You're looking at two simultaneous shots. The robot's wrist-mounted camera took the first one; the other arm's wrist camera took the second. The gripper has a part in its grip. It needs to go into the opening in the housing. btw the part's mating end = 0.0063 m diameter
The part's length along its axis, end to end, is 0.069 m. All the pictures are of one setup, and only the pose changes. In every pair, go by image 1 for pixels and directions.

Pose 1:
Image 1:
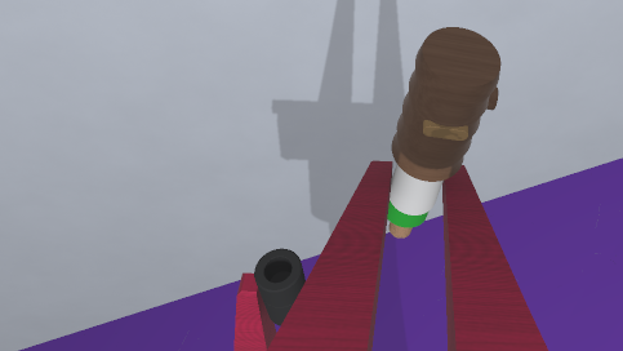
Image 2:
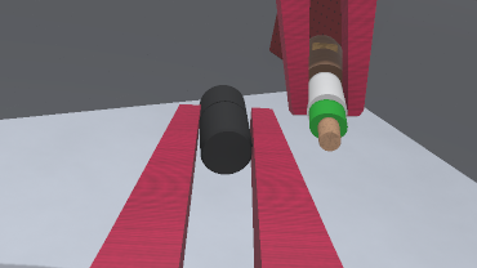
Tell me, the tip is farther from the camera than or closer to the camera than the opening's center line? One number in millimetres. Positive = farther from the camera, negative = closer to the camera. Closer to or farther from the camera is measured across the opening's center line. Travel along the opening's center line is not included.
3.8

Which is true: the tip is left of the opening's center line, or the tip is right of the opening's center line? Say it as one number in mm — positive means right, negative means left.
32.4

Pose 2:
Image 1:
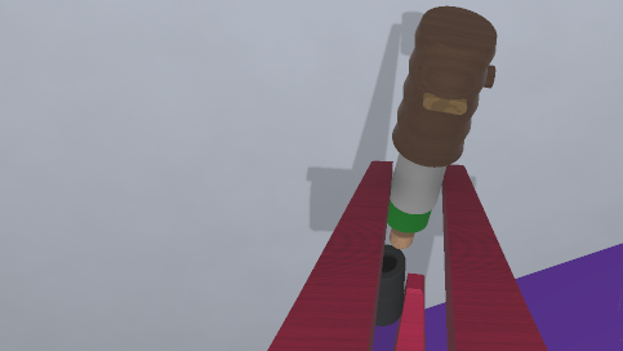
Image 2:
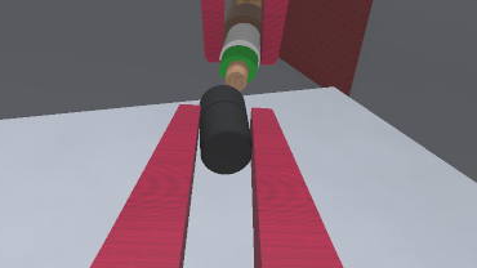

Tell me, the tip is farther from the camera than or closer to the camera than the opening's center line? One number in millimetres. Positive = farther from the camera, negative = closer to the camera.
-1.6

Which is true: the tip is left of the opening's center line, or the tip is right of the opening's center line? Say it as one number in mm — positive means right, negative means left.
4.1

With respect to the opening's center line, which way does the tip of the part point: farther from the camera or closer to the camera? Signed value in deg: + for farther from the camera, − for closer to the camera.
0
